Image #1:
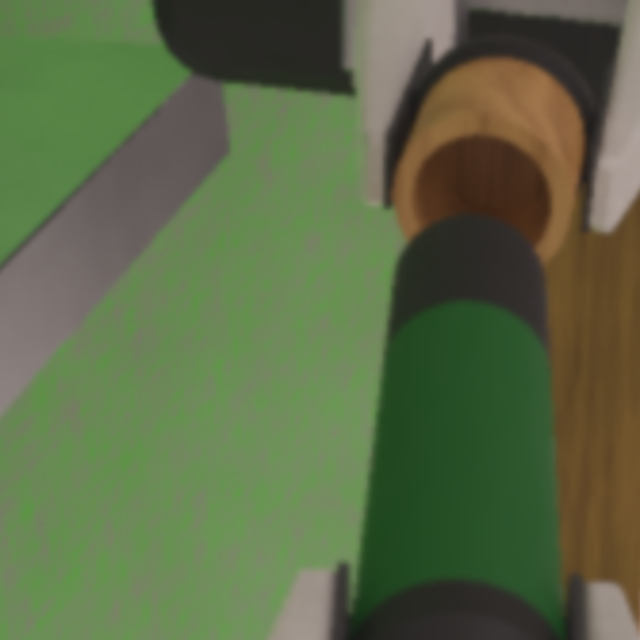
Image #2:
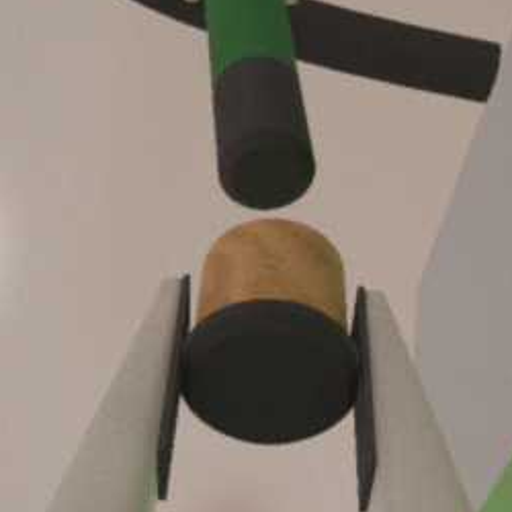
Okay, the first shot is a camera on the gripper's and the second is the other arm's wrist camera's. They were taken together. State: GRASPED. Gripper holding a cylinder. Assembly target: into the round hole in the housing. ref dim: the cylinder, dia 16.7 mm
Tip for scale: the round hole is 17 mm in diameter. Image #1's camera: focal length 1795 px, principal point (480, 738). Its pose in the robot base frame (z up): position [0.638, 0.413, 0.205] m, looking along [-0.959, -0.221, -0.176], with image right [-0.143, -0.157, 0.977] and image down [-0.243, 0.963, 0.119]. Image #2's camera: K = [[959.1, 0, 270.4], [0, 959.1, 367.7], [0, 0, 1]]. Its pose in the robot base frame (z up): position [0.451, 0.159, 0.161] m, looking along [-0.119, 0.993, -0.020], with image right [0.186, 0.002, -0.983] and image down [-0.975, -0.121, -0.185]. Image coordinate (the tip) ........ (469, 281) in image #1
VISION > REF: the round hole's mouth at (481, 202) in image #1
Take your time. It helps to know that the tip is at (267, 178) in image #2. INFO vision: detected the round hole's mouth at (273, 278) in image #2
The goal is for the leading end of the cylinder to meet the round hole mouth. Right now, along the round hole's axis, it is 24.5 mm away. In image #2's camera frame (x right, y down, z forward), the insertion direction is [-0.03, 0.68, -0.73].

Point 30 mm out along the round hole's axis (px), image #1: (446, 320)
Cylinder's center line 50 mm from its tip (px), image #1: (461, 508)
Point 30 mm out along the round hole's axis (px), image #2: (277, 172)
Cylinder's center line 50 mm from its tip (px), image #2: (248, 29)
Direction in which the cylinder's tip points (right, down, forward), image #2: [0.08, 0.74, -0.67]
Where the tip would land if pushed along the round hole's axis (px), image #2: (263, 266)
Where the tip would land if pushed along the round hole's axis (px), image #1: (496, 188)
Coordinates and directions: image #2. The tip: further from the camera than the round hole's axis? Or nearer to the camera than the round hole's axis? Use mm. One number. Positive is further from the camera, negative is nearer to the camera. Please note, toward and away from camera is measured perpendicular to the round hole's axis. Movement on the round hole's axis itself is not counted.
-2.1
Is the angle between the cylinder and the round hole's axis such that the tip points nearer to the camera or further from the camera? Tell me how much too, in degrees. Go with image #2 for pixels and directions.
Further, 4.5°
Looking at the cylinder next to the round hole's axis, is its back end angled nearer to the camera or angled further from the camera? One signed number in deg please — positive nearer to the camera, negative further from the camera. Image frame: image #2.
4.5
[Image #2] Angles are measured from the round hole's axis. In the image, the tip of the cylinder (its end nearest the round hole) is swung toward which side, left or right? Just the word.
right
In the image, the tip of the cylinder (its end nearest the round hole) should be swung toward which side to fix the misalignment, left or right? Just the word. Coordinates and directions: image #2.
left
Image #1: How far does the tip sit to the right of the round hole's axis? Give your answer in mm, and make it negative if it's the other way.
1.2
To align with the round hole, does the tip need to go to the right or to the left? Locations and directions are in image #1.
Left
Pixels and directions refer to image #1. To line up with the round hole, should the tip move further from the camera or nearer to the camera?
Further
